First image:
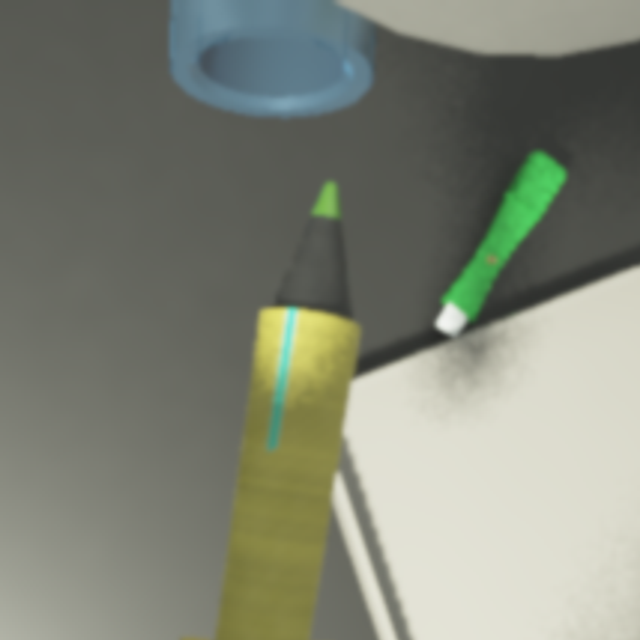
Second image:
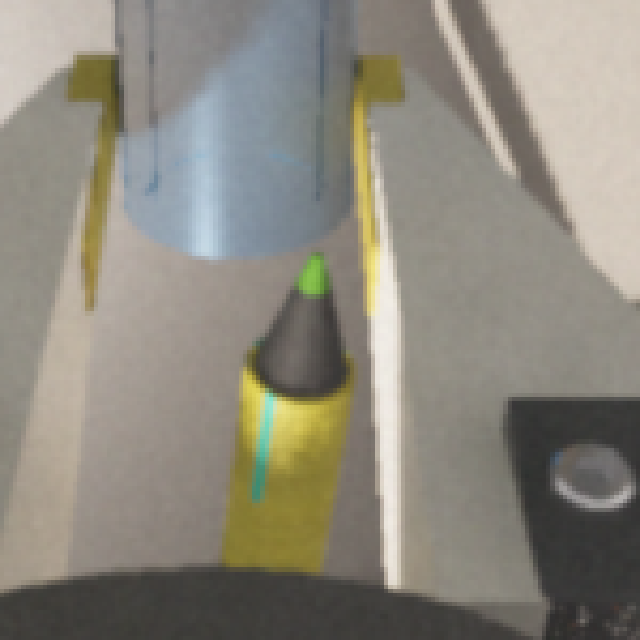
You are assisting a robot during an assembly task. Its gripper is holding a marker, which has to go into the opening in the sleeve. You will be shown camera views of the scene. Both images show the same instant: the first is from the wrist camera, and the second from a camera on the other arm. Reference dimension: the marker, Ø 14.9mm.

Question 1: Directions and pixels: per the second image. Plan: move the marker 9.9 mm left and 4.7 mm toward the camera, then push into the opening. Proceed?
No. Swing the marker's rear end 6° right and 4° toward the camera, pivoting on its leading end. Then make that move, and push it straight in.
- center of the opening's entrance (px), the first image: x=271, y=76
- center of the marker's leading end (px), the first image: x=331, y=184
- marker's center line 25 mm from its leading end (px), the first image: x=303, y=367
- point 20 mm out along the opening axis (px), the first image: x=265, y=237
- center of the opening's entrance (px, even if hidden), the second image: x=237, y=197
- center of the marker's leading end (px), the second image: x=318, y=254
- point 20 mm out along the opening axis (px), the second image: x=238, y=335
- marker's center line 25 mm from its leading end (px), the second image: x=295, y=404
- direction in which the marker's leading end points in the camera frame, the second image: [0.11, -0.85, -0.52]
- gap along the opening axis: 10.9 mm
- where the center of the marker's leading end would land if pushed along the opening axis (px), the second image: x=320, y=178
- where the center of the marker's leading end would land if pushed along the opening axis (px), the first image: x=335, y=99

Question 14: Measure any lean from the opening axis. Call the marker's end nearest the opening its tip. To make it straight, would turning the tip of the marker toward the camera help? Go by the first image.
No
